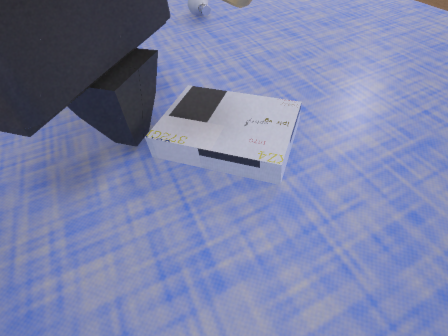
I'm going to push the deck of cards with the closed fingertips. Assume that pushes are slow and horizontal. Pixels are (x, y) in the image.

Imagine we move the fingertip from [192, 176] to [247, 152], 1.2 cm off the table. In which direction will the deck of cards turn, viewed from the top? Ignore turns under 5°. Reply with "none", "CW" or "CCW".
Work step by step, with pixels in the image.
In the image, it goes mostly right.
The center of mass is at [228, 128].
The push's line passes below the center of mass.
Pushing right, below the center of mass, turns it counterclockwise.
Answer: CCW
